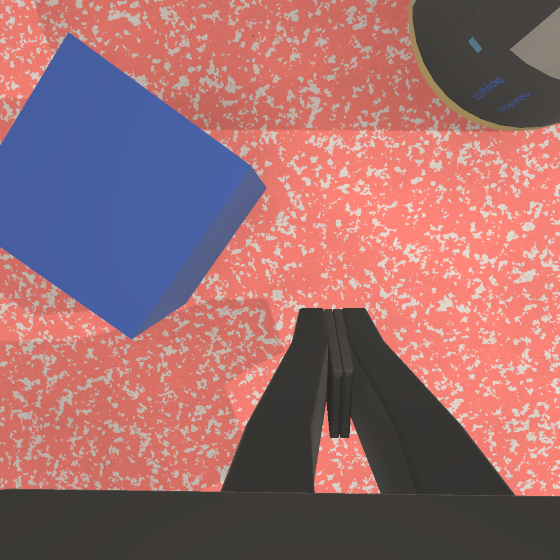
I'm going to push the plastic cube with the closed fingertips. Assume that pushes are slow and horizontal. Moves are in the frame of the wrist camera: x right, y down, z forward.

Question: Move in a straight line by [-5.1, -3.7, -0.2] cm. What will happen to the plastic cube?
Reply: It slides along with almost no turn.

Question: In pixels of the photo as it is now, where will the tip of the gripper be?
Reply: [153, 209]

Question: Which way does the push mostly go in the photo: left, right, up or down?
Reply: left

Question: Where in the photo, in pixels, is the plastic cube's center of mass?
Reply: [140, 199]

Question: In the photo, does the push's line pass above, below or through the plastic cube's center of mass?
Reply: Through it
